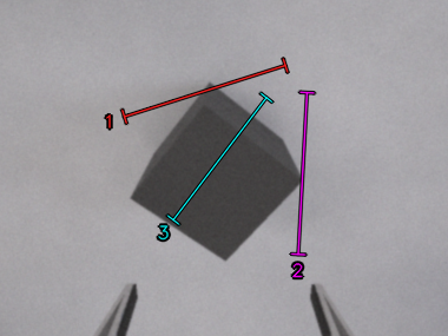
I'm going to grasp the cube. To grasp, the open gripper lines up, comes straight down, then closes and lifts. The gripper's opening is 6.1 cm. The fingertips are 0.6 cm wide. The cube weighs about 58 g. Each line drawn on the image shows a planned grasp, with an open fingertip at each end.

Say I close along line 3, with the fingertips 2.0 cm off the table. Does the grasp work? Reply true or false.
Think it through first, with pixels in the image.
Open fingertips: (173, 219) and (266, 97)
Way in: clear.
The fingers overlap it by 2.0 cm from their tips.
Width at the pads: 3.9 cm
Once gripped, the pads press on it head-on.
Weight: about 58 g
Center of mass: (217, 164), 0.1 cm horizontally from the middle of where it's gripped
The pads can hold that.
Answer: true
